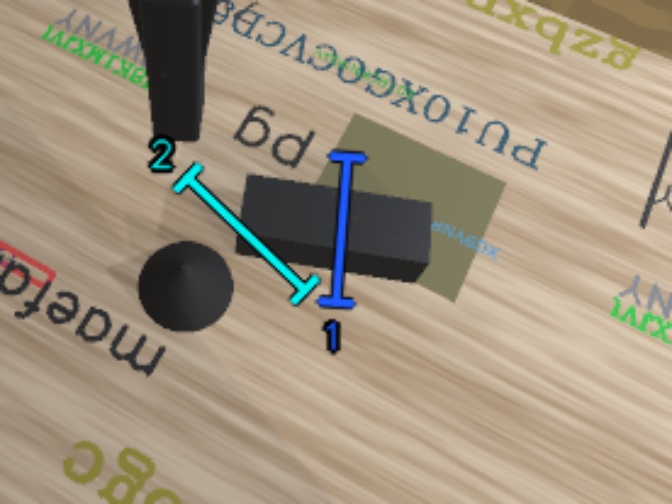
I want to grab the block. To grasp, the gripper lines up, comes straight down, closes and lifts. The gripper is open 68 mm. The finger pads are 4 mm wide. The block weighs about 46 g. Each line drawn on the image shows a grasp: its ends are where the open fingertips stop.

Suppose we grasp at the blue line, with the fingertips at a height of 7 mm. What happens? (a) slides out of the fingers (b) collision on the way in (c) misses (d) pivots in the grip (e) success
e
